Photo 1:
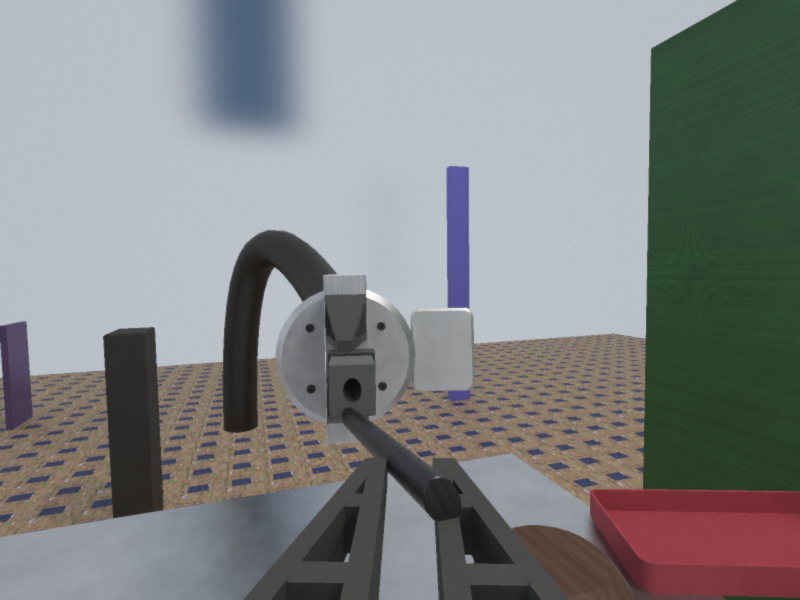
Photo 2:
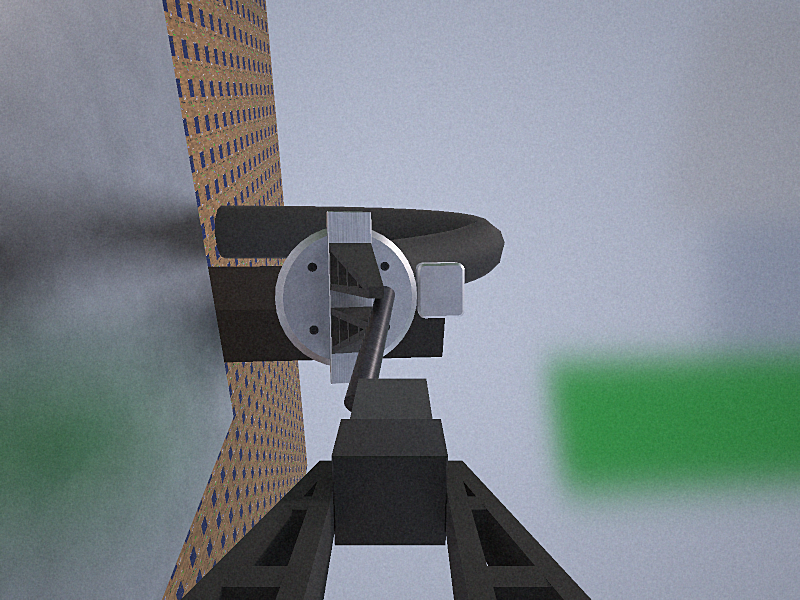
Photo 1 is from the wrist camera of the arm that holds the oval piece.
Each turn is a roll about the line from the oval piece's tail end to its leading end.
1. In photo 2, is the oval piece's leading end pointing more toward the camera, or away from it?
Toward
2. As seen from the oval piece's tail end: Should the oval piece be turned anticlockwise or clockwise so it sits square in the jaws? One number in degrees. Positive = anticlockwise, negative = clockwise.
-28
